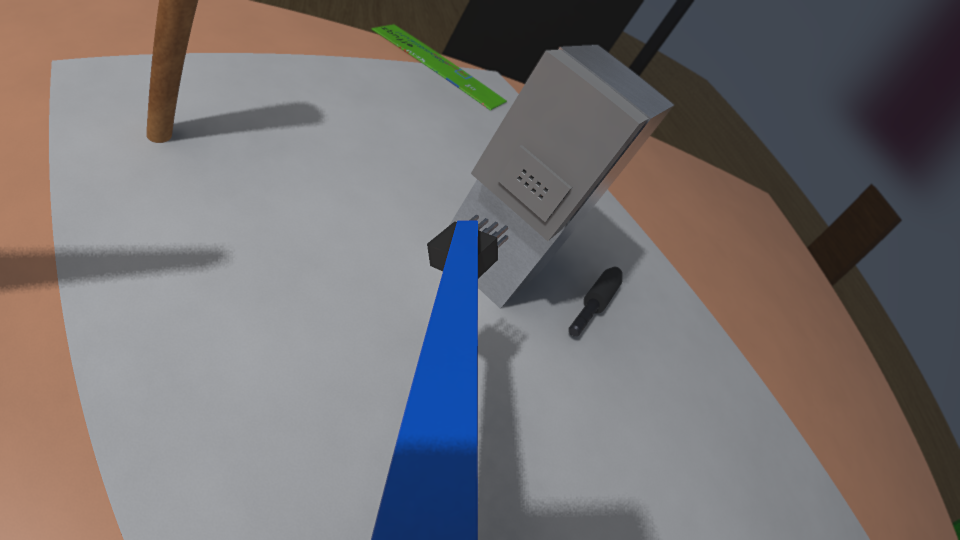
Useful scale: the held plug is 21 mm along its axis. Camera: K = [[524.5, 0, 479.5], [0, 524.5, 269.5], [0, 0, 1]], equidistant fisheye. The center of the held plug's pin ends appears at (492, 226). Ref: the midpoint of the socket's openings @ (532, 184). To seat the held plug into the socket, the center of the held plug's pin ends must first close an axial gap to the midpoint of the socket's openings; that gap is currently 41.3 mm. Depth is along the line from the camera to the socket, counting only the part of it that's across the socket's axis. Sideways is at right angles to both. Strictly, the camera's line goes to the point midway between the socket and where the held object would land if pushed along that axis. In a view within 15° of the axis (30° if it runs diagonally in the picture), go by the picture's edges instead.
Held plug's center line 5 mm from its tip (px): (482, 235)
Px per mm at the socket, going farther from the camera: 2.3
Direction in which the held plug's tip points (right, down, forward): [0.58, -0.55, 0.60]
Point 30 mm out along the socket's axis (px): (491, 208)
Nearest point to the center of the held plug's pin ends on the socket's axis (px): (472, 219)
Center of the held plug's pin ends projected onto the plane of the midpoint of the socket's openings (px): (549, 189)

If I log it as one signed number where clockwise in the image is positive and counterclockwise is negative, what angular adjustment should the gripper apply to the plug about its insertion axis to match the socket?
27°

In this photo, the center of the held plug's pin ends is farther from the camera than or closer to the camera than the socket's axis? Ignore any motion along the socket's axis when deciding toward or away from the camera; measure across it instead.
Closer

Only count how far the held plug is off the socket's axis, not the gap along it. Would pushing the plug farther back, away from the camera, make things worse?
No

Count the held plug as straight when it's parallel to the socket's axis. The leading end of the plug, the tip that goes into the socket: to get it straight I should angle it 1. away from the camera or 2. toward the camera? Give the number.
1

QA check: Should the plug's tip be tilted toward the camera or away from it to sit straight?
The tip should be tilted 11° away from the camera.
